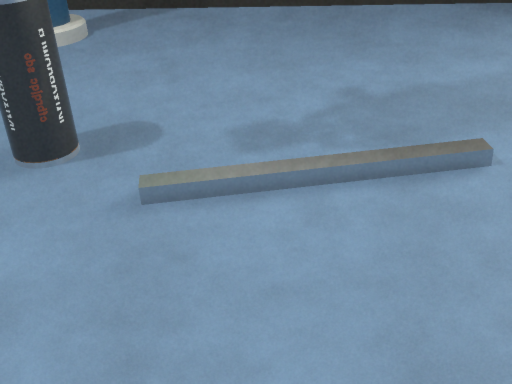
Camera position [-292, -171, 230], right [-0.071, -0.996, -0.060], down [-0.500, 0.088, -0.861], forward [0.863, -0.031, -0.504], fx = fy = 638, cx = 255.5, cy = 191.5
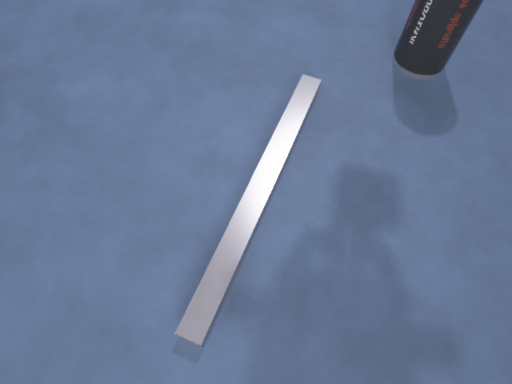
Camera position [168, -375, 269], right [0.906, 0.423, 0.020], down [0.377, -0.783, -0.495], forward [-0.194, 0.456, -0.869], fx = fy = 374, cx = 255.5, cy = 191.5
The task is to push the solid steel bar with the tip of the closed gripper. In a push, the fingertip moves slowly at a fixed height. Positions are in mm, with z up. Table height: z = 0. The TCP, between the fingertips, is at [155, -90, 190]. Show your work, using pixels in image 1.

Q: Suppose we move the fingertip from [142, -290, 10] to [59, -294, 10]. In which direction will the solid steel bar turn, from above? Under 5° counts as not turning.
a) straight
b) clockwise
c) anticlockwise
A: Center of mass: [317, 170]
Path: [387, 142] to [424, 196]
Looking along the push, its line passes 60 mm left of the center of mass.
Pushing on the left turns it clockwise.
Answer: b
